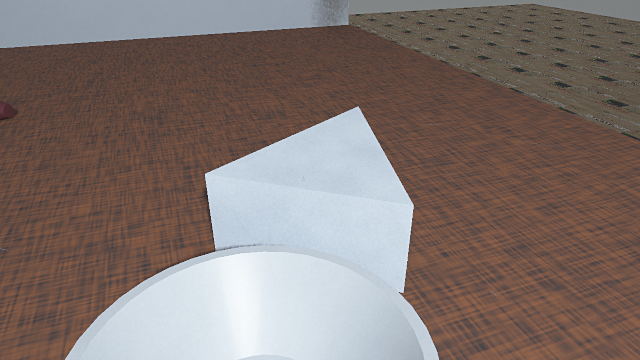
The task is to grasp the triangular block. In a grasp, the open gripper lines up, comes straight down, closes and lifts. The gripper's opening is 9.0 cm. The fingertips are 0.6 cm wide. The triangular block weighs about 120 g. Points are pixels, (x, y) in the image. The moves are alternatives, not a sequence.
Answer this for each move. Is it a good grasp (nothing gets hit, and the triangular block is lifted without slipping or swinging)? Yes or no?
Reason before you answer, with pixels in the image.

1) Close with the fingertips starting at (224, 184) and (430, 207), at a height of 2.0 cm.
Way in: clear.
The fingers overlap it by 1.9 cm from their tips.
Width at the pads: 5.7 cm
Once gripped, the pads press on it about 25° from head-on.
Weight: about 120 g
Center of mass: (326, 193), 0.2 cm horizontally from the middle of where it's gripped
The pads can hold that.
Answer: Yes

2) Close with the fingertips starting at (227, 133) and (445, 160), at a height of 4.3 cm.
Way in: clear.
Between the pads: nothing. They close 0.5 cm short of it.
Answer: No

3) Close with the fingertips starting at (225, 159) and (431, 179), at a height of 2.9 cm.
Way in: clear.
The fingers overlap it by 0.9 cm from their tips.
Width at the pads: 5.1 cm
Once gripped, the pads press on it about 25° from head-on.
Weight: about 120 g
Center of mass: (326, 193), 0.3 cm horizontally from the middle of where it's gripped
The pads can hold that.
Answer: Yes

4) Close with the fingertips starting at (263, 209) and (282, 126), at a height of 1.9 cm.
Way in: a finger hits the triangular block at (252, 172).
Answer: No

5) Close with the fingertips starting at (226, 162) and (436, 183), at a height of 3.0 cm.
Way in: clear.
The fingers overlap it by 0.9 cm from their tips.
Width at the pads: 5.4 cm
Once gripped, the pads press on it about 25° from head-on.
Weight: about 120 g
Center of mass: (326, 193), 0.0 cm horizontally from the middle of where it's gripped
The pads can hold that.
Answer: Yes

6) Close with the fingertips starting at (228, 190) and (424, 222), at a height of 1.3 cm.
Way in: clear.
The fingers overlap it by 2.5 cm from their tips.
Width at the pads: 5.6 cm
Once gripped, the pads press on it about 25° from head-on.
Weight: about 120 g
Center of mass: (326, 193), 0.1 cm horizontally from the middle of where it's gripped
The pads can hold that.
Answer: Yes
